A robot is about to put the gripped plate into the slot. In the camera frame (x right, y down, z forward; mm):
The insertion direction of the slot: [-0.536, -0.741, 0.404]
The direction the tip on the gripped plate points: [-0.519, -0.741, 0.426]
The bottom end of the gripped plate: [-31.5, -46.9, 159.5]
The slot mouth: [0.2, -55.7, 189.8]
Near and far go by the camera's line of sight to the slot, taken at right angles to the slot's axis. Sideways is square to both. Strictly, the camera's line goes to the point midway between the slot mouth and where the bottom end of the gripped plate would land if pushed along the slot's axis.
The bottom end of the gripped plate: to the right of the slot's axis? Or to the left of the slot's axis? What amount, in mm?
left, 27 mm

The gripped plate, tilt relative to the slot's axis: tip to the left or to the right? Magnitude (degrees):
right, 1 degree

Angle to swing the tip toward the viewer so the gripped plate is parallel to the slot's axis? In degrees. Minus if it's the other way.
1

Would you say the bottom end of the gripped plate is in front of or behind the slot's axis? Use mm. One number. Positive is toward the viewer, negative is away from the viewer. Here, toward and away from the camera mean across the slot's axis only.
36
